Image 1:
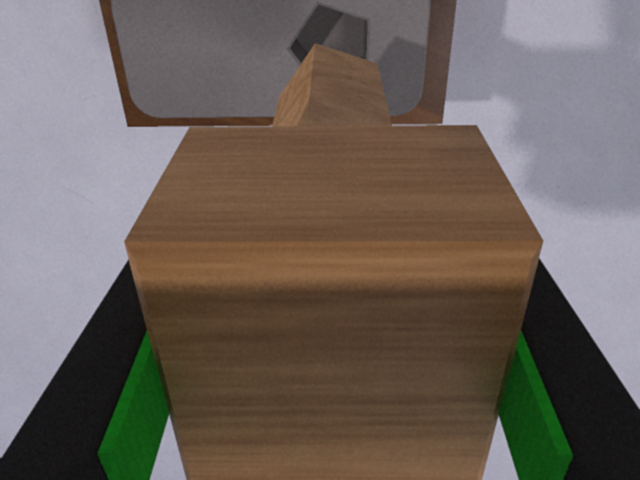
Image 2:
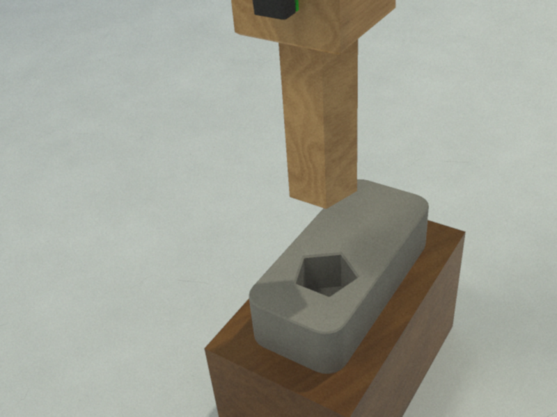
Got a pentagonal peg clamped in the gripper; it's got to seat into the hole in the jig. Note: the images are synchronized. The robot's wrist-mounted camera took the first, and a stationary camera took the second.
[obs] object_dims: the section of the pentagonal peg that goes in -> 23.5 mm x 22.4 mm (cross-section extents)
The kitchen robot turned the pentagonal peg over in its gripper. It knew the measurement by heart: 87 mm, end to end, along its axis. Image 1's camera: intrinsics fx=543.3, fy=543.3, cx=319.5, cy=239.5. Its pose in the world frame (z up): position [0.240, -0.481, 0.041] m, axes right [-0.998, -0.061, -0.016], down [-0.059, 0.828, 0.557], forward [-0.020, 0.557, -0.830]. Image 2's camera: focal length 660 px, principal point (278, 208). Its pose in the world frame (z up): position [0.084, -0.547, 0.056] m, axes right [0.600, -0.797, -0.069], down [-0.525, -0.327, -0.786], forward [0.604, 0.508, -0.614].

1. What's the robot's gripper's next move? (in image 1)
It's lined up and straight, so guide it straight in.
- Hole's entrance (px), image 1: (332, 48)
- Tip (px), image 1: (332, 95)
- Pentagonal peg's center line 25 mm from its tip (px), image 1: (332, 138)
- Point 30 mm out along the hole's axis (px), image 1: (332, 80)
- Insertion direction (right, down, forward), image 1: [0.02, -0.56, 0.83]
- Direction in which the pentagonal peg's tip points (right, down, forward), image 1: [0.02, -0.56, 0.83]
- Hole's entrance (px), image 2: (325, 272)
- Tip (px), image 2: (322, 187)
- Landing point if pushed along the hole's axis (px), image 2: (325, 272)
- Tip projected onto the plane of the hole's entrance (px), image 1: (332, 48)
